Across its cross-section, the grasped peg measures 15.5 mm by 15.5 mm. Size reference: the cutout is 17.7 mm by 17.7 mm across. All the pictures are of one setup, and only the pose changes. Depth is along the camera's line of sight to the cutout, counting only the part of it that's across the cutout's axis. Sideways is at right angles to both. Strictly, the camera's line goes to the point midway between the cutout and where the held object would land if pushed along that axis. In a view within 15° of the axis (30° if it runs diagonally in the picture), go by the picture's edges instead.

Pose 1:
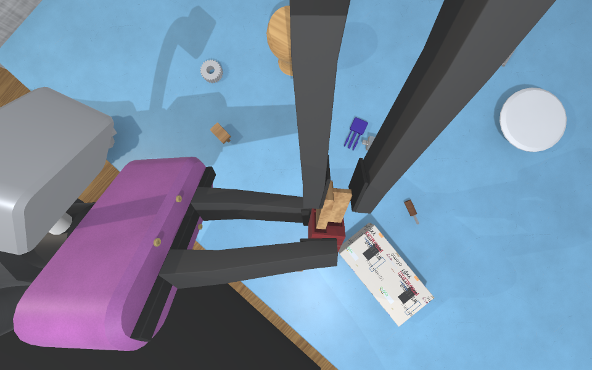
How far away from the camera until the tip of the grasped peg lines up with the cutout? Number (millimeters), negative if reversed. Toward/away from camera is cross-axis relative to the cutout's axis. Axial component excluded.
-0.1
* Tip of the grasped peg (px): (328, 219)
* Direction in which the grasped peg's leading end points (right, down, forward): [-0.08, 0.66, 0.75]

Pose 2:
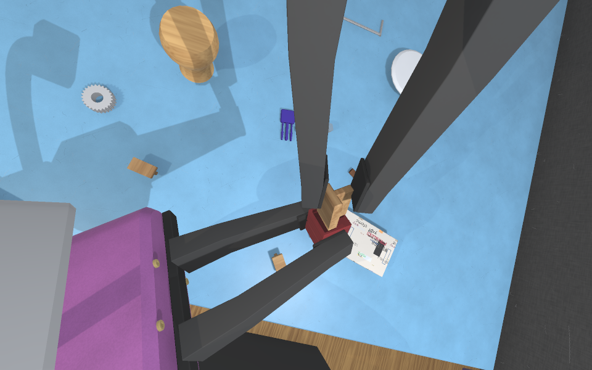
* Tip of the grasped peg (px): (333, 216)
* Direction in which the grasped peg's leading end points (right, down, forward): [0.00, 0.58, 0.81]

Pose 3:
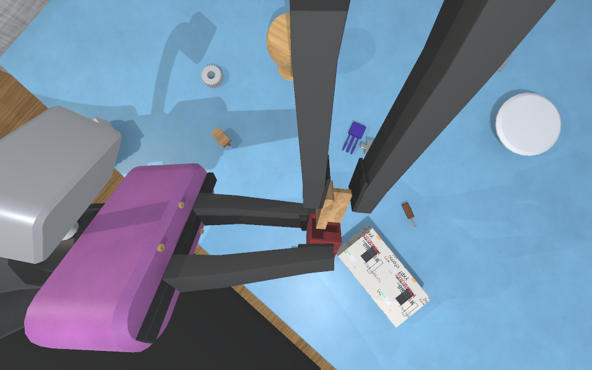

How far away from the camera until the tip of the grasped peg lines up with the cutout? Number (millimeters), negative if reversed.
0.0
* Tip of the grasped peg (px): (328, 219)
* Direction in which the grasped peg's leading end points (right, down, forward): [-0.08, 0.67, 0.74]

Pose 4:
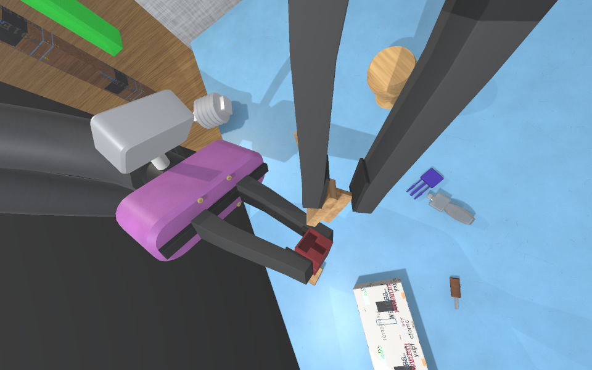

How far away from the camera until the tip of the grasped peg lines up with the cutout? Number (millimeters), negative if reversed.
-1.8
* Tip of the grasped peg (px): (317, 217)
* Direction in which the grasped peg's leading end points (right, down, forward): [-0.38, 0.61, 0.70]
